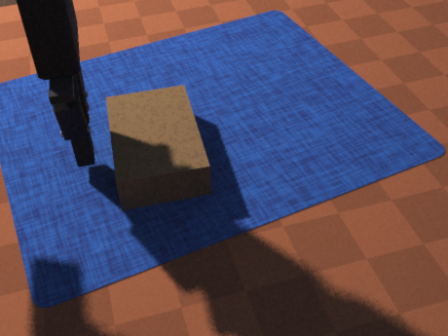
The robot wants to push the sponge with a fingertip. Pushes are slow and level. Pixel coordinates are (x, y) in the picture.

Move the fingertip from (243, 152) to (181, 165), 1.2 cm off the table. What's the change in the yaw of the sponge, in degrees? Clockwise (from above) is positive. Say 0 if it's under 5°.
15
